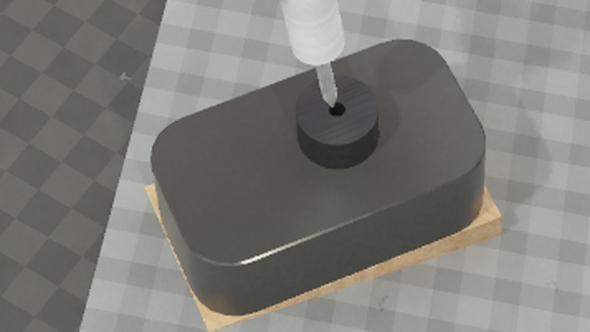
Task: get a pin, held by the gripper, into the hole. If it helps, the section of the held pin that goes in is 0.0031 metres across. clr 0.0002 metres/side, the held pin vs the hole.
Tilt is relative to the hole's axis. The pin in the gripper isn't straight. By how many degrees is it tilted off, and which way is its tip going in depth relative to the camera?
2.2°, tip away from the camera
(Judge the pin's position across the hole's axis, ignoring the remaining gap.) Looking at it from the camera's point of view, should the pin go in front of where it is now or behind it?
front
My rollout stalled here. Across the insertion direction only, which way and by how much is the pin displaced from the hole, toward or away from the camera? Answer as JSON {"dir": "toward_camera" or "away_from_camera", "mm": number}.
{"dir": "away_from_camera", "mm": 0.7}
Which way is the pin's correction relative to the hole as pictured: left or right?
Right
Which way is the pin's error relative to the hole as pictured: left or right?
Left
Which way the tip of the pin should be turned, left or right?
It should be turned to the left.
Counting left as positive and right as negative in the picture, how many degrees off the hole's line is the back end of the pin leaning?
4.9°
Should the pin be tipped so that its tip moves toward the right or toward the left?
Its tip should move toward the left.
